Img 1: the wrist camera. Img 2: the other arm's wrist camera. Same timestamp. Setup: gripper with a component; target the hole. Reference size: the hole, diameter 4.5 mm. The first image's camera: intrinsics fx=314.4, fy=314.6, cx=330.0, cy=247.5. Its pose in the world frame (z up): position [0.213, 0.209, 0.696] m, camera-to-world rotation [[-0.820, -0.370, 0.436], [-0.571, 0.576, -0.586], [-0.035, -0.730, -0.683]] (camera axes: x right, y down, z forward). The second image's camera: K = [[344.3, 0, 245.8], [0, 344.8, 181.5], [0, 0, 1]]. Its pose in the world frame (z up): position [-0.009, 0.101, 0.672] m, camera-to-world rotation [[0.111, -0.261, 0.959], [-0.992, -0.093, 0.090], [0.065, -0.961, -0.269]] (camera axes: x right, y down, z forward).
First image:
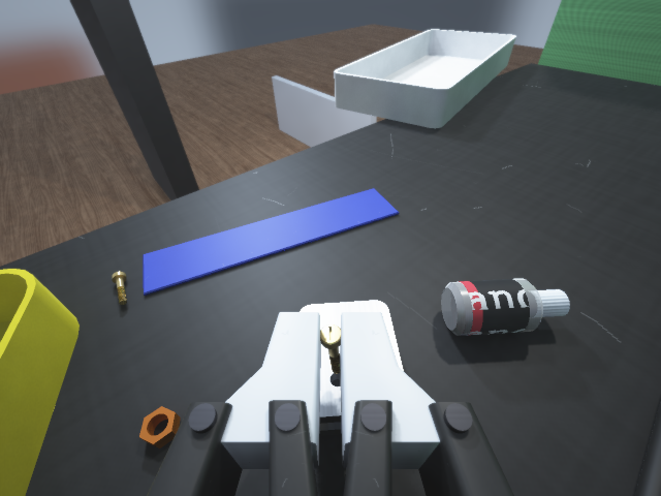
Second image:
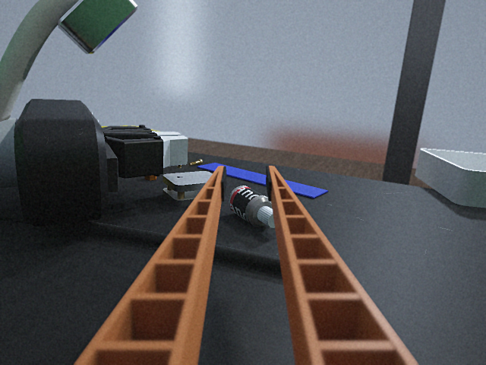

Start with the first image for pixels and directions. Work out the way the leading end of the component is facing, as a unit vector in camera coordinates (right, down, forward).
[0.10, 0.73, 0.68]

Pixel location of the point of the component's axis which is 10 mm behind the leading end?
(333, 351)

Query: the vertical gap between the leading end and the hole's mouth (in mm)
7.4 mm

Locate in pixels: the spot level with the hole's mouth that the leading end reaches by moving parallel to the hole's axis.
(337, 380)

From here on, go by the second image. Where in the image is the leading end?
(179, 167)

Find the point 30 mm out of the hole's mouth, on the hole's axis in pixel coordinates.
(180, 138)

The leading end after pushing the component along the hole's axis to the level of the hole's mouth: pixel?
(179, 177)

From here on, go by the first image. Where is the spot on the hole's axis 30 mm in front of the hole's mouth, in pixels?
(334, 323)

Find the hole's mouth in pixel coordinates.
(337, 379)

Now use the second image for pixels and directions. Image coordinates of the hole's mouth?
(179, 177)

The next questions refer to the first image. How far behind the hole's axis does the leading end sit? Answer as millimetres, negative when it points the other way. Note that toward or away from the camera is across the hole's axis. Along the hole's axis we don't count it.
-0.3

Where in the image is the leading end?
(336, 369)

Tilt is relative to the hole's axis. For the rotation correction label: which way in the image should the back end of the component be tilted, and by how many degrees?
Right, 3.5°

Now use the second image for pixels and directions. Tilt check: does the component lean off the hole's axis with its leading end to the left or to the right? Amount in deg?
Hard to tell from this view: somewhere between 34.0 degrees left and 14.0 degrees right. A closer look or another angle would help.
